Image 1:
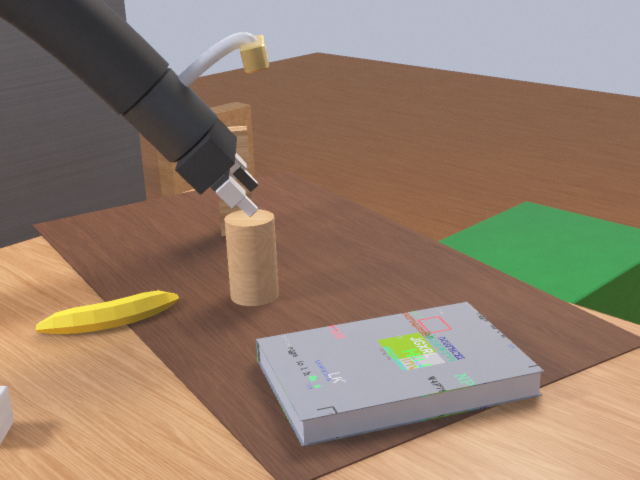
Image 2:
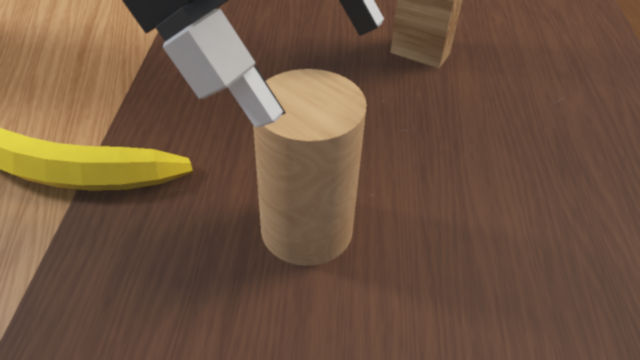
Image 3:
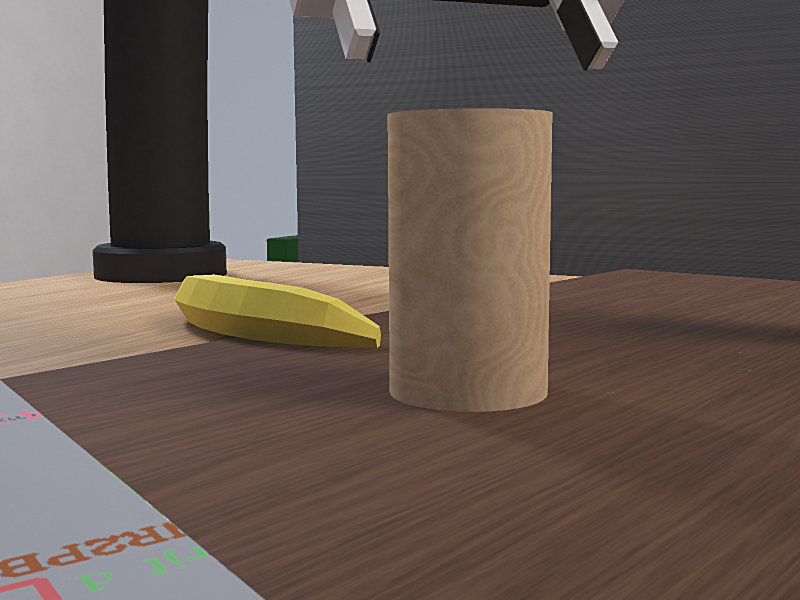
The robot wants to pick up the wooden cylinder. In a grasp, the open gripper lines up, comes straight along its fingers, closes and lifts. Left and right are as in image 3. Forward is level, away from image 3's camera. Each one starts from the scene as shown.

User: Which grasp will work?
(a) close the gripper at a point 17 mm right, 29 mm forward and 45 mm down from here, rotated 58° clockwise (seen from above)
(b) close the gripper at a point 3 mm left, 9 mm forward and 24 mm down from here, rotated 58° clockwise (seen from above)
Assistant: (b)

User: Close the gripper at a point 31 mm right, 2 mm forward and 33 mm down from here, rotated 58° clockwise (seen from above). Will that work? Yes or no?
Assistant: No

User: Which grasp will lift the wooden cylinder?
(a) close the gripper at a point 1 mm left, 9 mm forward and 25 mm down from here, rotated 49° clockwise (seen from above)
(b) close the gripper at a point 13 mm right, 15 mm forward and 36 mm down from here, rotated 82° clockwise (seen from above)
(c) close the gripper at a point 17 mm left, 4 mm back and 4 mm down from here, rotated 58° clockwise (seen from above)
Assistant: (a)

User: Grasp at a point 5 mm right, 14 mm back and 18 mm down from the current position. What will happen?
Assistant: It slips out of the fingers as they lift.

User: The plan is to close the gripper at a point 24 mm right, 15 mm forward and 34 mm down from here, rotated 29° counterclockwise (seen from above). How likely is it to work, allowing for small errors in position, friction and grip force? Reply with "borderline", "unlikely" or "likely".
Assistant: unlikely

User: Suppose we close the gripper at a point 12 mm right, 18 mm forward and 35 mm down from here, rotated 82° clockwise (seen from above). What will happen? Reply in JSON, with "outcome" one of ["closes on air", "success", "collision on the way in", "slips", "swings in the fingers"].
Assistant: {"outcome": "slips"}

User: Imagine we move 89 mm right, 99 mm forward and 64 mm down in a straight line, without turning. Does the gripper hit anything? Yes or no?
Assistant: Yes

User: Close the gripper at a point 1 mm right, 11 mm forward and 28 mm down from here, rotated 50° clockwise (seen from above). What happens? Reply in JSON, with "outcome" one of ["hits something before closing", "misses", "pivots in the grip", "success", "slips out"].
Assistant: {"outcome": "success"}

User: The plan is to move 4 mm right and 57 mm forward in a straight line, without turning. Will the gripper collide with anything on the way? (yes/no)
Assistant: no
